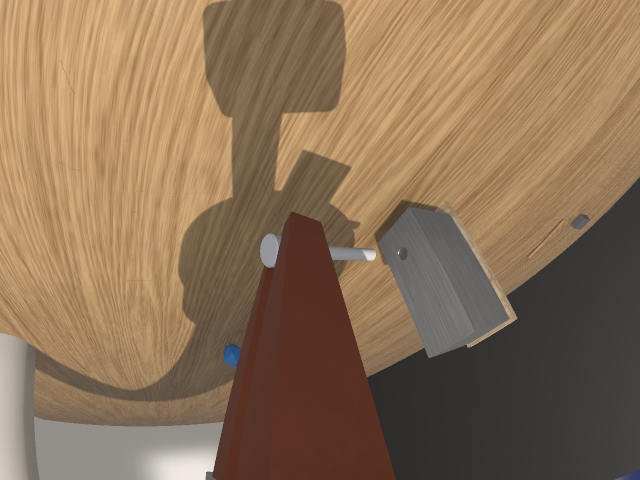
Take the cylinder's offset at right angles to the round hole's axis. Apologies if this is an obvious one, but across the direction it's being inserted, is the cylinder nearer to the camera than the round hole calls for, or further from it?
nearer
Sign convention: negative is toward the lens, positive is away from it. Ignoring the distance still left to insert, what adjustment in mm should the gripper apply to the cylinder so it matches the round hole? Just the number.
2.3
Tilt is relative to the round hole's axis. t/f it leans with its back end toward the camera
true
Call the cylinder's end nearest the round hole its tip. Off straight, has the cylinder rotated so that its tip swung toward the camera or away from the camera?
Away from the camera
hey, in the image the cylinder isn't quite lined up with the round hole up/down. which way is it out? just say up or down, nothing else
down
